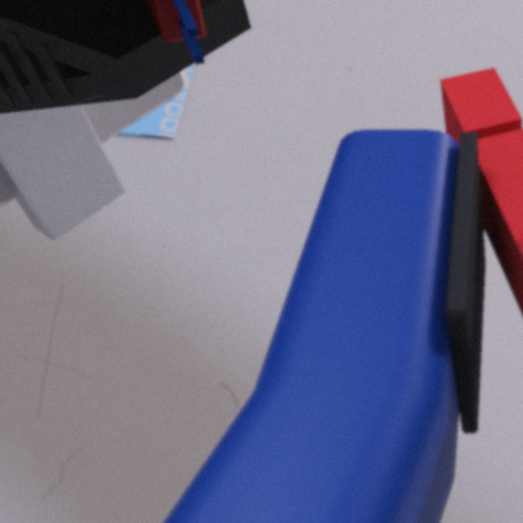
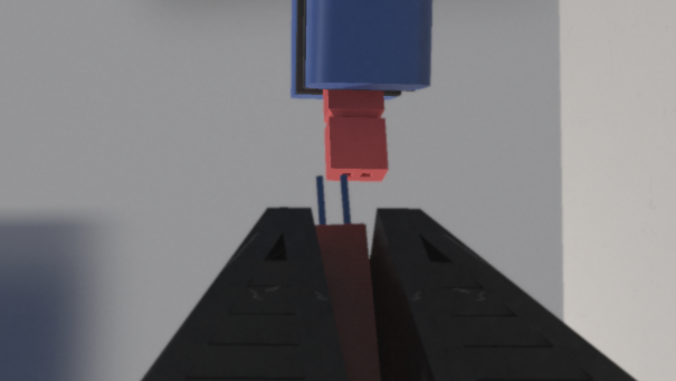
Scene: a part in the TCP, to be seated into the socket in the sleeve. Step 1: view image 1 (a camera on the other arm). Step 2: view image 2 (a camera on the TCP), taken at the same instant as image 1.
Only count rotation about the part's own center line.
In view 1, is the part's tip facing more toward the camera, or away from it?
toward
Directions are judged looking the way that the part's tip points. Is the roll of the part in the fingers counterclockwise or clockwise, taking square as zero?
counterclockwise
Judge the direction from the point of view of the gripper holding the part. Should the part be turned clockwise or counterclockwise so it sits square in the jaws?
clockwise
